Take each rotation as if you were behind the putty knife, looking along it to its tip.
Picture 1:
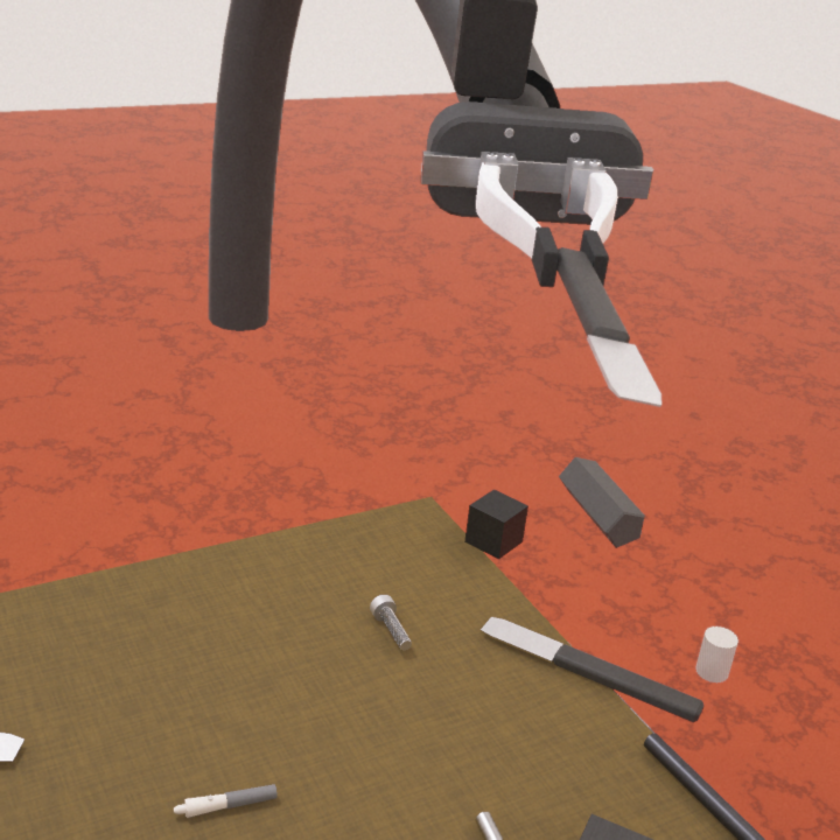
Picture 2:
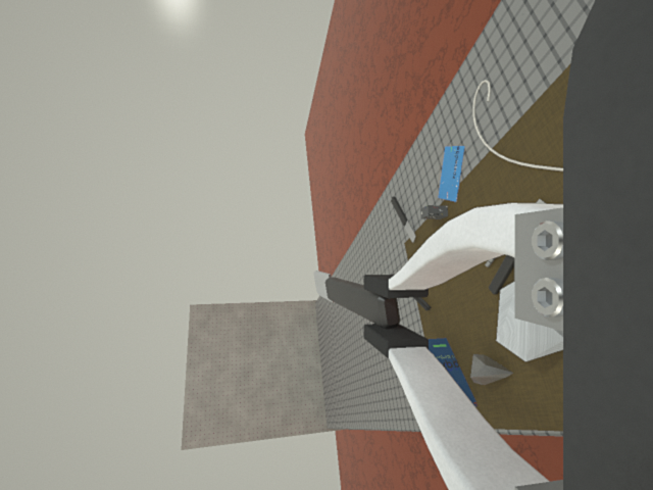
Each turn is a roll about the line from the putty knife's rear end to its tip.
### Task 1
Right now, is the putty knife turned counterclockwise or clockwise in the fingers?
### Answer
Counterclockwise
